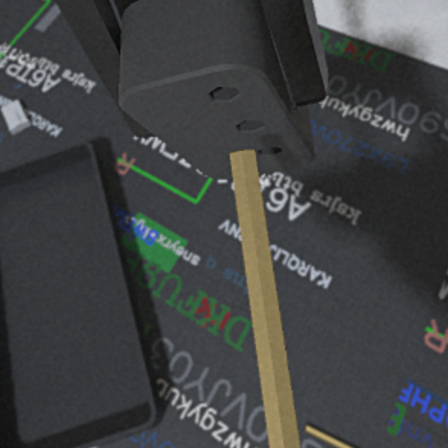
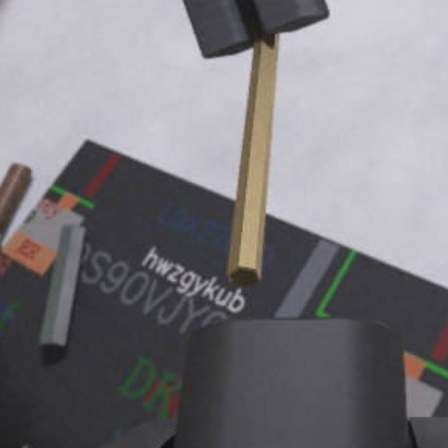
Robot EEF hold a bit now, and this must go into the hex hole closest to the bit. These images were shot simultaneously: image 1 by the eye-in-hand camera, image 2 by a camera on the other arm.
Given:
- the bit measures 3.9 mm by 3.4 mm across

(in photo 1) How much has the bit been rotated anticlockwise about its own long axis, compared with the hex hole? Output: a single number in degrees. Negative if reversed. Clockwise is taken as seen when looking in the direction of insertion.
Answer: -12
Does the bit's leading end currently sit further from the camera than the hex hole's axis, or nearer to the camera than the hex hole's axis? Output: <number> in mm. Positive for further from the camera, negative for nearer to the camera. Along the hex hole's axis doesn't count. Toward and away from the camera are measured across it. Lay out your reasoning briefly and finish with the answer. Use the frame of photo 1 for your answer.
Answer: Photo 1: tip at (242, 152), hex hole at (223, 95)
Photo 2: tip at (243, 278), hex hole at (253, 346)
Let g be the gap along the axis, d the offset away from photo 1's camera, and s the offset to the right in photo 1
s ≈ 2.0 mm
In photo 1 it looks 7.9 mm out along the axis: 0.88 g + 0.48 d - 0.01 s = 7.9
In photo 2 it looks 7.5 mm out along the axis: 0.9 g - 0.39 d - 0.19 s = 7.5
Solving: g = 8.9 mm, d = 0.2 mm
So: 0.2
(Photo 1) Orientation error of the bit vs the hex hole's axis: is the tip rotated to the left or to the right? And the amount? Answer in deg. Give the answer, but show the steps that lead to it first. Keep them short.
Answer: Tip at (242, 152)
30 mm back along its center line: (278, 399)
If it were straight, that would be at (262, 405)
The difference has a component of 17.9 px to the right
At about 8.95 px/mm, that's 17.9 / 8.95 = 2.0 mm
Its tail end leans asin(2.0 / 30) = 4° that way, so its tip points to the left
So: left, 4°
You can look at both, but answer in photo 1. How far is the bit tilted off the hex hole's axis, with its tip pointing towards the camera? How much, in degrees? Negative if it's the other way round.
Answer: 9
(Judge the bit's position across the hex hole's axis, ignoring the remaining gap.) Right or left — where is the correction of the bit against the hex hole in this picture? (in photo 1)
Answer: Left
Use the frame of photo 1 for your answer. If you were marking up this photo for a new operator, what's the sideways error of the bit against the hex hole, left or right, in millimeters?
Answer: Right, 2.0 mm
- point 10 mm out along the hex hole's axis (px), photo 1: (227, 159)
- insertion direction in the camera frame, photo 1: [0.00, -0.89, 0.46]
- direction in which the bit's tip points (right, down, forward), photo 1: [-0.09, -0.94, 0.32]
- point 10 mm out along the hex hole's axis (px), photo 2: (259, 265)
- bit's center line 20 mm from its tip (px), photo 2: (255, 159)
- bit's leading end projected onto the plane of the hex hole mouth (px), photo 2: (237, 351)
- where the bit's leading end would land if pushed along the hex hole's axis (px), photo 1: (238, 95)
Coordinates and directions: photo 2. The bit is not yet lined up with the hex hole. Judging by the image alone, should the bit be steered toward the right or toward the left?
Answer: Toward the right
